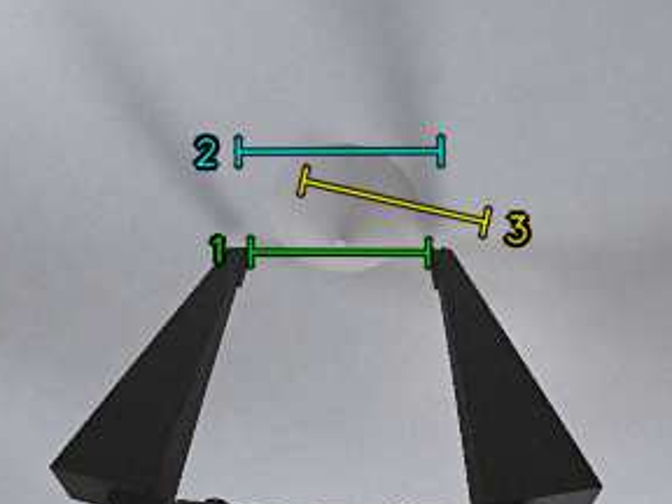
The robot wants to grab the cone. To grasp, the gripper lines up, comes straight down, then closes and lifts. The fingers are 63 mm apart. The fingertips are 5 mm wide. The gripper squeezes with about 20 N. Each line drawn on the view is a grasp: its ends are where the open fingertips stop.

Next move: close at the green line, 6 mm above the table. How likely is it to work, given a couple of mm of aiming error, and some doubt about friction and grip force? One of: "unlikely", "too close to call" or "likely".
unlikely
